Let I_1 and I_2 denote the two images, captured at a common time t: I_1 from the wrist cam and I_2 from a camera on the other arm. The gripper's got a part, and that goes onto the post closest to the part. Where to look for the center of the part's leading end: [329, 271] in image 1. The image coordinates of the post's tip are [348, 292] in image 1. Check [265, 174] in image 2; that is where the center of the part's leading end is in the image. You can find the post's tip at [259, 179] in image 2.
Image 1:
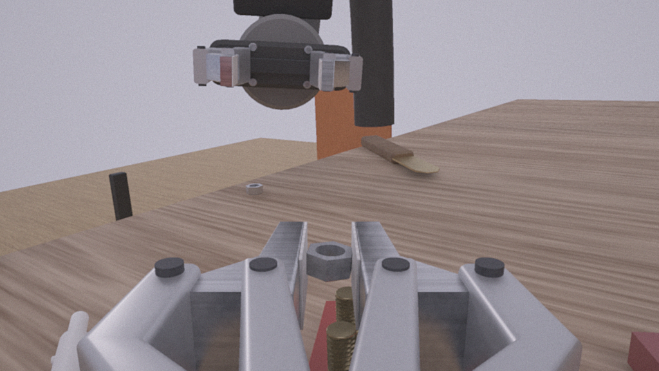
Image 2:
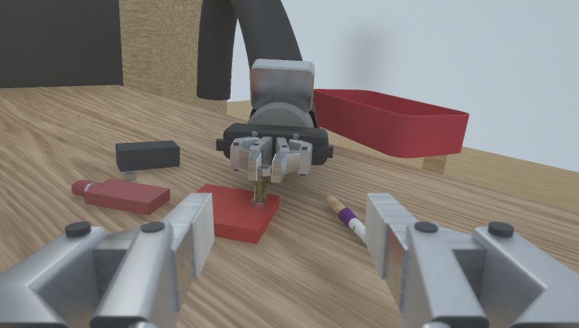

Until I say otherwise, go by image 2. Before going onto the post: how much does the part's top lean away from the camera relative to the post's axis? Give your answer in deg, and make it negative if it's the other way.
0

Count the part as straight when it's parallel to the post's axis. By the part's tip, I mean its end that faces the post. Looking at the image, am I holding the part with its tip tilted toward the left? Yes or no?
No

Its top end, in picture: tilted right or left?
left
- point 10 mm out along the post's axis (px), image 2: [259, 165]
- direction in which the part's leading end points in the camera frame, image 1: [-0.05, 0.97, 0.25]
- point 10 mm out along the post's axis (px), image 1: [347, 249]
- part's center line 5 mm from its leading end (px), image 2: [264, 167]
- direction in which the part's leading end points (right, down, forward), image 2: [0.00, 0.95, 0.31]
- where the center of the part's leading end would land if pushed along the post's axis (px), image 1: [329, 290]
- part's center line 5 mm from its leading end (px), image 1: [330, 250]
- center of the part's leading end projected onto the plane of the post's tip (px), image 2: [264, 180]
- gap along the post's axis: 4 mm

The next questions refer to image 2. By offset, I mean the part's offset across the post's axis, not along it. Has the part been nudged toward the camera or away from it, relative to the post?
Toward it

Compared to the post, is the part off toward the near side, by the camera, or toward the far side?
Toward the near side, 2 mm.

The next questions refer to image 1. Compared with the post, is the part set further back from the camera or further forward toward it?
Further back

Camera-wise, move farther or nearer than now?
Nearer
